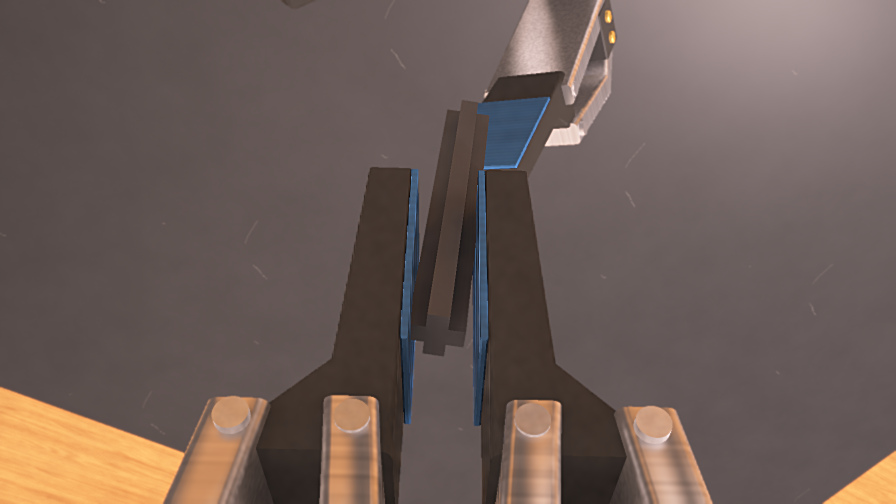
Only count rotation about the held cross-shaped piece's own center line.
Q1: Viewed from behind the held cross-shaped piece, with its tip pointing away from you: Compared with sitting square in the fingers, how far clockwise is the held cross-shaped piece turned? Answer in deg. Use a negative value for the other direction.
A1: 5
